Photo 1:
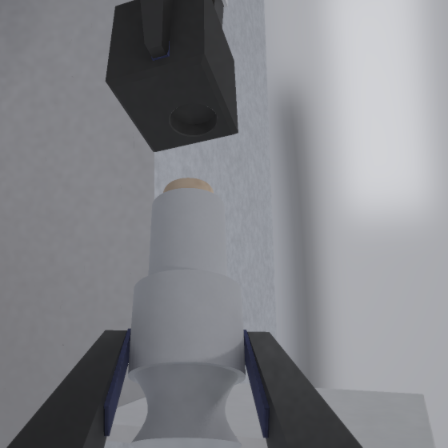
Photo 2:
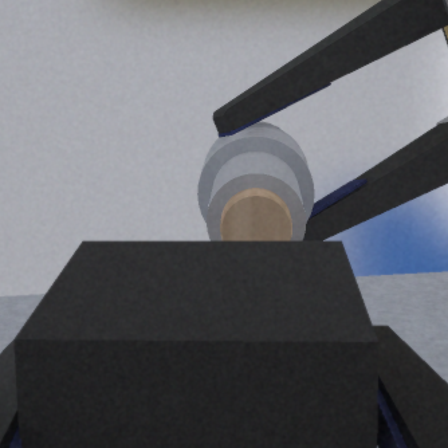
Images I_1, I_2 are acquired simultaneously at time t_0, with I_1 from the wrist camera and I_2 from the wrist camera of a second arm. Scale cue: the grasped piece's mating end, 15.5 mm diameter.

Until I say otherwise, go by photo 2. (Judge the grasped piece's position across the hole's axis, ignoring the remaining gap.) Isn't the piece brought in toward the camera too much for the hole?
Yes

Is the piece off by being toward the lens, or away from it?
Toward the lens, 5.1 mm.

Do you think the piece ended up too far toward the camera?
Yes

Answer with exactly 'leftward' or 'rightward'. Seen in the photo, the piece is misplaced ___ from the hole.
rightward
